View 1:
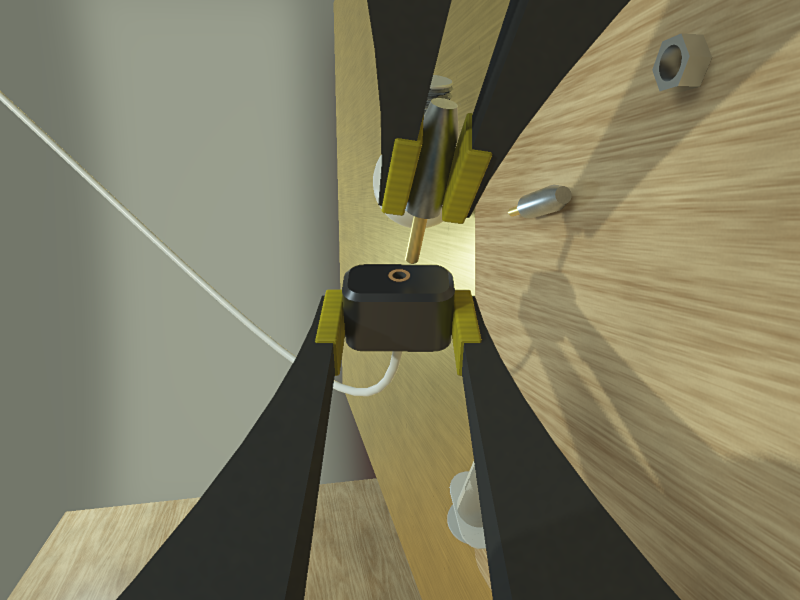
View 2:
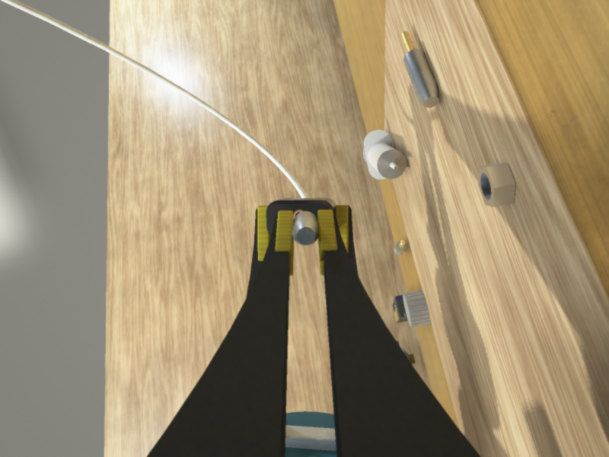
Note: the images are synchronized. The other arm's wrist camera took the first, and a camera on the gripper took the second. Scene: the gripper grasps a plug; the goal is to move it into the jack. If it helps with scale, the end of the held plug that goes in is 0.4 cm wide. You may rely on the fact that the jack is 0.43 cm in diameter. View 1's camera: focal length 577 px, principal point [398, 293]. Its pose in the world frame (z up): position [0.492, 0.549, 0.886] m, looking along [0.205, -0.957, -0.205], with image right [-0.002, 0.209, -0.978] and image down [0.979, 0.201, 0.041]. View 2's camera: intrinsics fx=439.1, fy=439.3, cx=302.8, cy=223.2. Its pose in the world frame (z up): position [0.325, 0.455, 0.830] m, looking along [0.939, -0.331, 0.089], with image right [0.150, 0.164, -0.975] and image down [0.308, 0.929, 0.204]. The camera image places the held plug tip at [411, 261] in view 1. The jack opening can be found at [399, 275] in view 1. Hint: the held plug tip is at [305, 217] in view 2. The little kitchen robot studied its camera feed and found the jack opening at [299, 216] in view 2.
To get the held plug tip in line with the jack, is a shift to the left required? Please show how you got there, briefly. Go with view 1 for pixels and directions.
Leading end at [411, 261], jack at [399, 275]
Gap along the axis ≈ 4.9 mm
Pushed straight in, it lands at [411, 274]
Its miss has a component of 12.0 px to the right
Scale that way ≈ 3.32 px/mm
Offset = 12.0 / 3.32 = 3.6 mm
=> Yes

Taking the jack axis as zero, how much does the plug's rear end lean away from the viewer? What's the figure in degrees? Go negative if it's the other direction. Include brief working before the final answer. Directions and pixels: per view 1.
Leading end at [411, 261]
30 mm back along its center line: [430, 169]
If it were straight, that would be at [412, 166]
The difference has a component of 2.2 px toward the viewer
At about 1.57 px/mm, that's 2.2 / 1.57 = 1.4 mm
Its rear end leans asin(1.4 / 30) = 3° that way, so its leading end points away from the viewer
=> -3

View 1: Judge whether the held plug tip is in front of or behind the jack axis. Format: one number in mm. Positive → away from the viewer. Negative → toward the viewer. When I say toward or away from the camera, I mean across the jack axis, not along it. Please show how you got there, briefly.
Leading end at [411, 261], jack at [399, 275]
Gap along the axis ≈ 4.9 mm
Pushed straight in, it lands at [411, 274]
Its miss has a component of 0.5 px away from the viewer
Scale that way ≈ 1.87 px/mm
Offset = 0.5 / 1.87 = 0.3 mm
=> 0.3
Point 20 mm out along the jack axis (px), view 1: [399, 216]
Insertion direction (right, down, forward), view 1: [0.00, 0.81, 0.59]
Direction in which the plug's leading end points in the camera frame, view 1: [-0.15, 0.77, 0.62]
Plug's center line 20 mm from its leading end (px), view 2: [305, 223]
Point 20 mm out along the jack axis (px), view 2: [292, 220]
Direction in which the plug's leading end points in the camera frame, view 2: [0.00, -0.16, 0.99]
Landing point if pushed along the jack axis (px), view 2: [307, 216]

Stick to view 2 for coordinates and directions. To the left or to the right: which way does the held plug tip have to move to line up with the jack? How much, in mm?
3.6 mm left

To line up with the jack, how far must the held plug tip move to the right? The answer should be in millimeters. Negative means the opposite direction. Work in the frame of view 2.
-3.6
